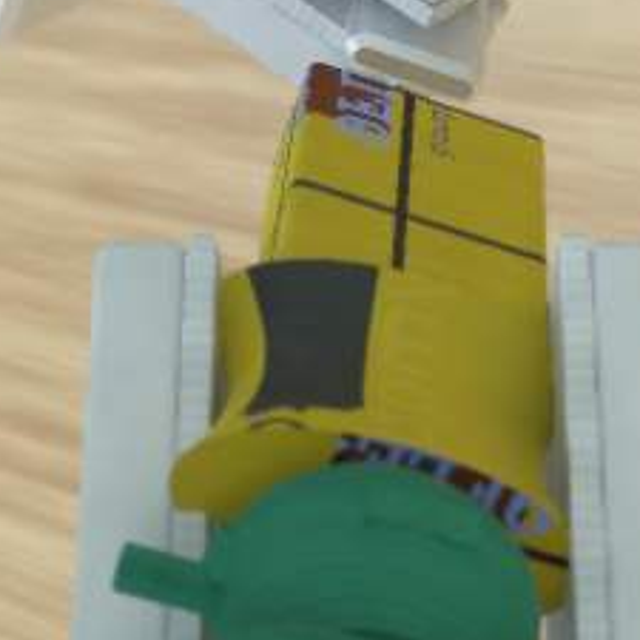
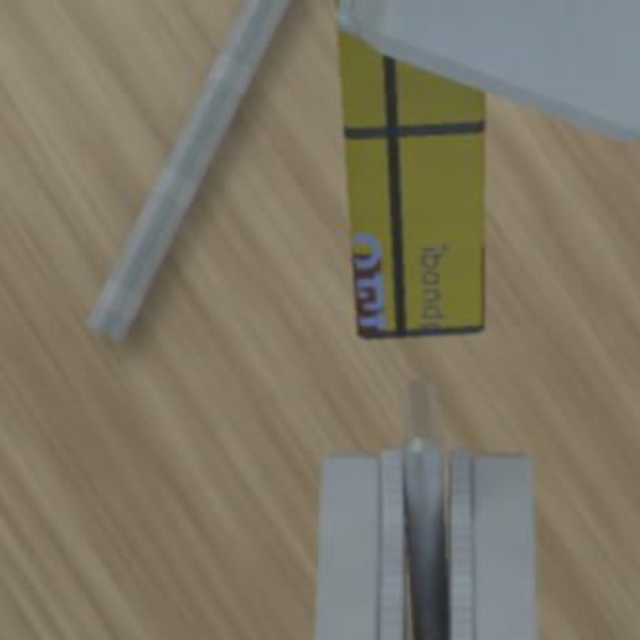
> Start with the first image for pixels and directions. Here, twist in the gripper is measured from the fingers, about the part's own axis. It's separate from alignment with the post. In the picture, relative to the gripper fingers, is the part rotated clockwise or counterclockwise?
It's rotated clockwise.
